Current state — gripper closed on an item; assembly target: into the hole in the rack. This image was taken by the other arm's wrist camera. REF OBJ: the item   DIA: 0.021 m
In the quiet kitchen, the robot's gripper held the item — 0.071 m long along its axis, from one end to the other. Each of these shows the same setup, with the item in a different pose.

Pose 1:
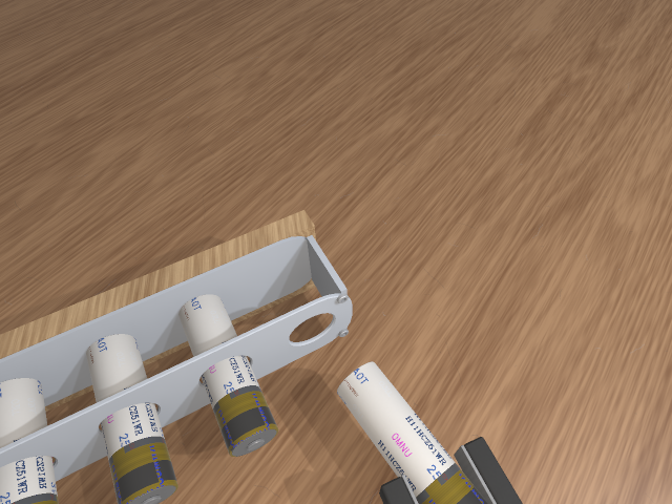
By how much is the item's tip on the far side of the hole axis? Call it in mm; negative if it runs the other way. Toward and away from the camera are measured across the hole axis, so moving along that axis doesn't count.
+3.2
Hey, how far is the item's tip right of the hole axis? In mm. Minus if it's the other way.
+6.4

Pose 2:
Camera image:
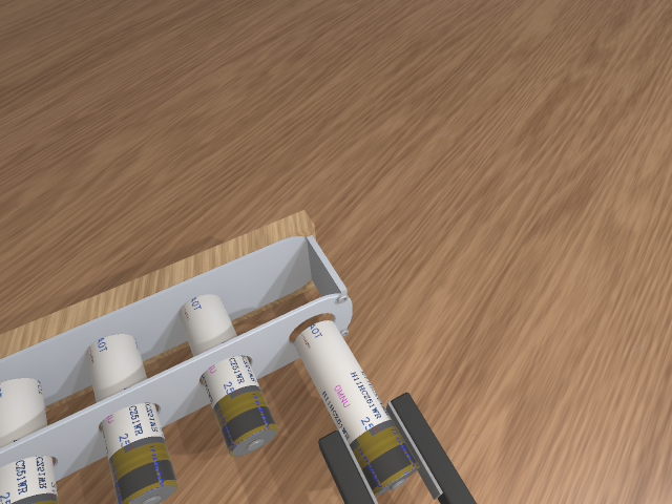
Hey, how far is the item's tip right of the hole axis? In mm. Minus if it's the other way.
-0.2

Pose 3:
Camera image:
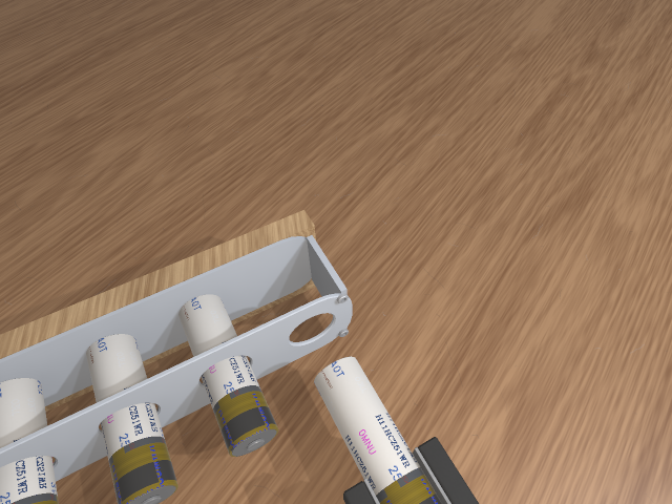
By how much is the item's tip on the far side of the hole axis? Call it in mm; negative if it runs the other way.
0.0
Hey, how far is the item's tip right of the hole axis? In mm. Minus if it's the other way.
0.0

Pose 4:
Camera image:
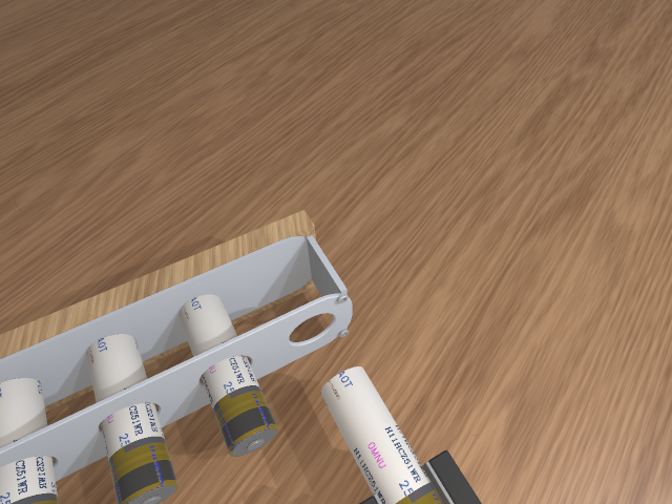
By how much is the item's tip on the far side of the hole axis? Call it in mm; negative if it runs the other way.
-2.1

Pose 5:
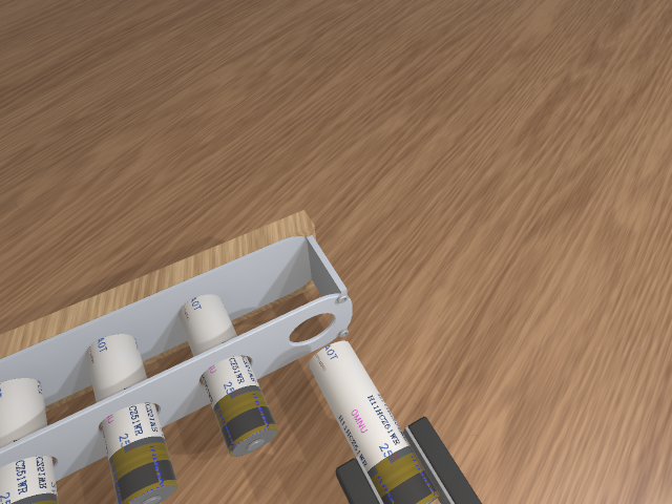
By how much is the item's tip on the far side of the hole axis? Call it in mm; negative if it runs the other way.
+1.6
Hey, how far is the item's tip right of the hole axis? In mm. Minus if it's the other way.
+1.1

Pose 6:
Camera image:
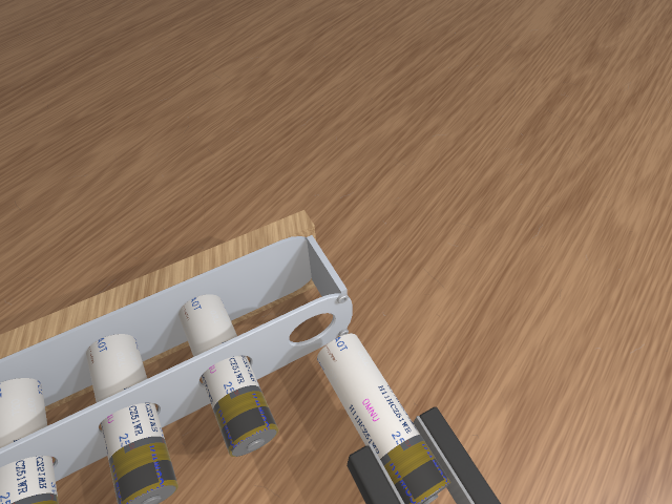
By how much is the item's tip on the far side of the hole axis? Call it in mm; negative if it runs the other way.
+2.7
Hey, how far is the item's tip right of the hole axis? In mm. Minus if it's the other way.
+5.8

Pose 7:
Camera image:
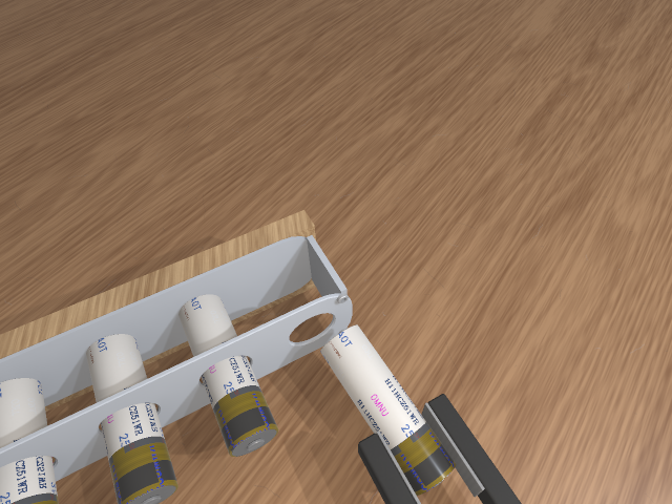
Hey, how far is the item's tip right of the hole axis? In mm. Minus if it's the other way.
+8.7
